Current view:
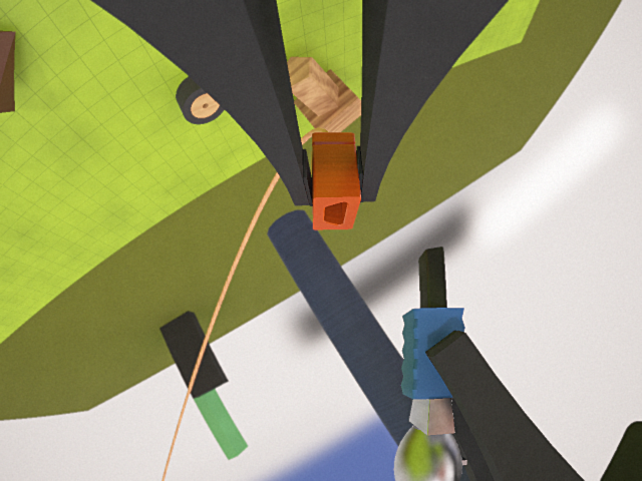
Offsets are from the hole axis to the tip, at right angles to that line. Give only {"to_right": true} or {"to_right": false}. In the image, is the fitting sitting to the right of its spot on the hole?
{"to_right": true}
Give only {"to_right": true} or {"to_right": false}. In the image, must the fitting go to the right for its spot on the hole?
{"to_right": false}
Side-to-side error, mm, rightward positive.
32.6 mm
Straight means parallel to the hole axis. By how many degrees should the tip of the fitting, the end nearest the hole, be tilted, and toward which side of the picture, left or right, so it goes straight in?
5° to the left
